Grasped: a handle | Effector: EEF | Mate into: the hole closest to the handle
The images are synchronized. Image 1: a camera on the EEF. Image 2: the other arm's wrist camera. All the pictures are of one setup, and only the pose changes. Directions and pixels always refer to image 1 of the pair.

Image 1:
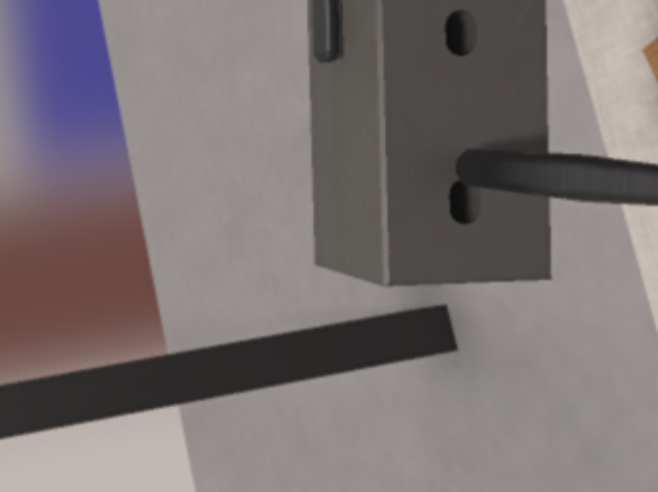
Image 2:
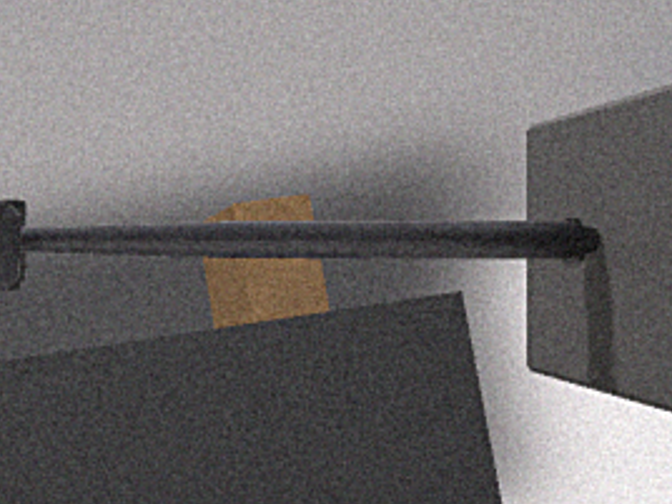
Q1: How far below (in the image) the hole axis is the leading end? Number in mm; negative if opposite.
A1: -7.9
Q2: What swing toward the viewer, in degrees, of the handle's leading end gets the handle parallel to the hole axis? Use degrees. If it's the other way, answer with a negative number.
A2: 0
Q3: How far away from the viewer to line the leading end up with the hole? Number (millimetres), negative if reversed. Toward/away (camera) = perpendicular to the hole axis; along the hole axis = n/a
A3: 0.9
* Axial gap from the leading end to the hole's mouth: 0.3 mm

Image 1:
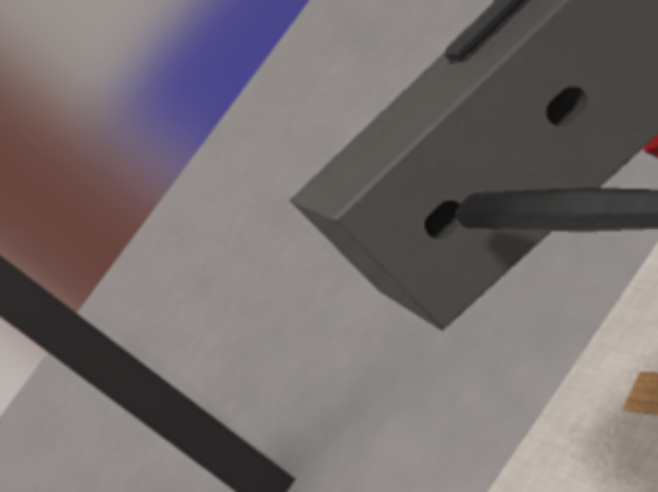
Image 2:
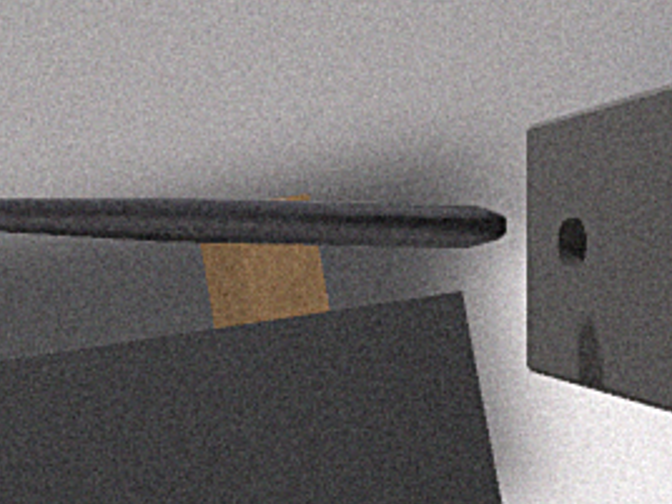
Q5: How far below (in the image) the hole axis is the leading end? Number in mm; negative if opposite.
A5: -3.3
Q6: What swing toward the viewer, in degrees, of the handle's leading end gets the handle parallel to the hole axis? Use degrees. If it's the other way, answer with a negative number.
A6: -2
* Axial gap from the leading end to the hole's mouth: 11.1 mm

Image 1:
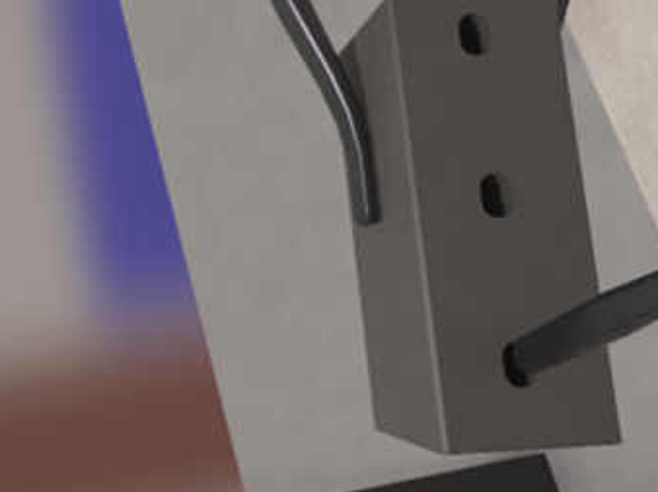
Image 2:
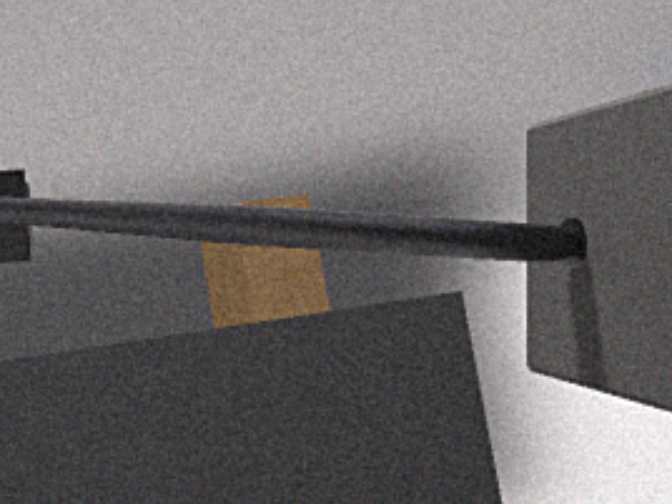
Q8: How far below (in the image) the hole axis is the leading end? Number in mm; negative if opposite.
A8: -1.4
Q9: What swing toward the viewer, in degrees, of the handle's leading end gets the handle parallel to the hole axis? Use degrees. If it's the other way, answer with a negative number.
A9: 5
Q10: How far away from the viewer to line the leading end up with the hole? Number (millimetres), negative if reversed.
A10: -0.1
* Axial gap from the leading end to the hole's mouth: 0.7 mm
